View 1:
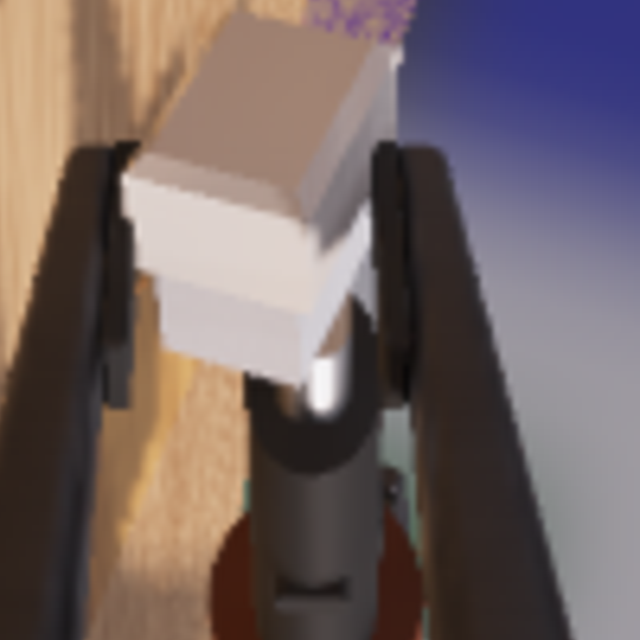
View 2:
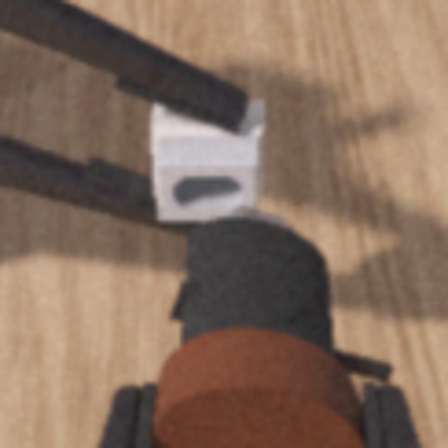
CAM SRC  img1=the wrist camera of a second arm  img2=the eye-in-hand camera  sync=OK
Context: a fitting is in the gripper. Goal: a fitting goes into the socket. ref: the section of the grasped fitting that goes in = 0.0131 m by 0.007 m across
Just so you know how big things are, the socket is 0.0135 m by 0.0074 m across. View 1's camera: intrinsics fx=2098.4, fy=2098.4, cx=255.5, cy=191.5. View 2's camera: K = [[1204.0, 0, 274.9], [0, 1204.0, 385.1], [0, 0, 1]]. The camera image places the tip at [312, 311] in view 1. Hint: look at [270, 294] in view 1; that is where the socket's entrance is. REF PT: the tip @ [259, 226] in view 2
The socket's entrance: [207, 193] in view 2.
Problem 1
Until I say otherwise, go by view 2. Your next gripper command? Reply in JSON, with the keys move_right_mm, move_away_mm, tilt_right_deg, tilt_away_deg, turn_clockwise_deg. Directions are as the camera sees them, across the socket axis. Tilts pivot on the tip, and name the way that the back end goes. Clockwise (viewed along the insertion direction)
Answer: {"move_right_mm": -9.7, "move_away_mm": 0.8, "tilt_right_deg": 0, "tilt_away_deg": 0, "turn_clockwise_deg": -19}
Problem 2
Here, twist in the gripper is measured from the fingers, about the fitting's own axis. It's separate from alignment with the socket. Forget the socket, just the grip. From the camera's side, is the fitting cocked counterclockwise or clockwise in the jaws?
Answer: clockwise
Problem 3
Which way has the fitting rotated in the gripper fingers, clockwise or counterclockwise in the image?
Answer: Clockwise
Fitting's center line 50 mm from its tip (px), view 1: [316, 605]
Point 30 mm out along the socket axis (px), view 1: [277, 496]
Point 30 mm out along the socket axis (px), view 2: [202, 284]
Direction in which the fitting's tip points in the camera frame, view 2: [-0.01, -0.64, 0.77]
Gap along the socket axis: 12.3 mm
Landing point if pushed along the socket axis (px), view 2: [258, 191]
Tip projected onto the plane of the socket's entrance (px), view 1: [311, 222]
